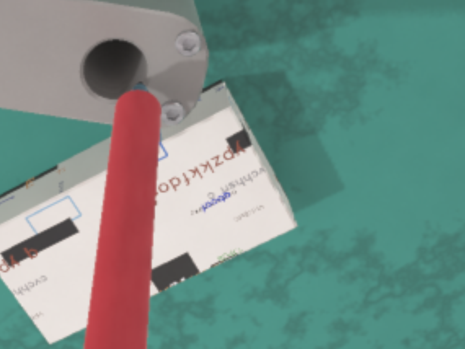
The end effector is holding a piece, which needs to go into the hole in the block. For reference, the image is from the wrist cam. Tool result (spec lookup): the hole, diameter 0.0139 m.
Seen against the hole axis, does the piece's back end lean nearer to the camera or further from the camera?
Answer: further
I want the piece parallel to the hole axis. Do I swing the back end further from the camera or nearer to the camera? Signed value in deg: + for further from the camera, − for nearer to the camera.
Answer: -5
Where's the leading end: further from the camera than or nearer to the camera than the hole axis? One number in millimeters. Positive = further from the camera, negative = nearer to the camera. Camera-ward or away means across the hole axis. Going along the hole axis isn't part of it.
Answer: 3.3
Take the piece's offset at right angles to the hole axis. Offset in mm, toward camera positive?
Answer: -3.3 mm
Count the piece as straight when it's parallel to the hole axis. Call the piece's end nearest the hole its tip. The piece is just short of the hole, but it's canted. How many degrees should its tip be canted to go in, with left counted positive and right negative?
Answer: +6°
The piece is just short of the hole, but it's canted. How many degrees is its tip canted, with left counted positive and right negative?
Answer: -6°
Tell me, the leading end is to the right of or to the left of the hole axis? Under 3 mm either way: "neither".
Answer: right
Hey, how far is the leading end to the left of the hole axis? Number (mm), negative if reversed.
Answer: -5.1
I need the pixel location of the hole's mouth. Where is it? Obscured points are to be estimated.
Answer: x=115, y=71
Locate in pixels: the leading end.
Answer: x=140, y=83
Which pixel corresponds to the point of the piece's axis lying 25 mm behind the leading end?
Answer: x=134, y=143
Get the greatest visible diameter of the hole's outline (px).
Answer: 65
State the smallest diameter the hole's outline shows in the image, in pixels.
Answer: 60
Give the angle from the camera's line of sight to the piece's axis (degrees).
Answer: 28
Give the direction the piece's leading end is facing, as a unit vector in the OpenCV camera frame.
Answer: [0.10, -0.58, 0.81]
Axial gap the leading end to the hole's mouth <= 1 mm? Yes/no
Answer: yes
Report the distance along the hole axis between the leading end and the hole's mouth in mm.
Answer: 0.2 mm
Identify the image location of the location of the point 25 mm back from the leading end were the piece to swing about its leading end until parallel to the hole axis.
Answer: x=147, y=133
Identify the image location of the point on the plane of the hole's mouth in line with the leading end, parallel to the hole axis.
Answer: x=140, y=82
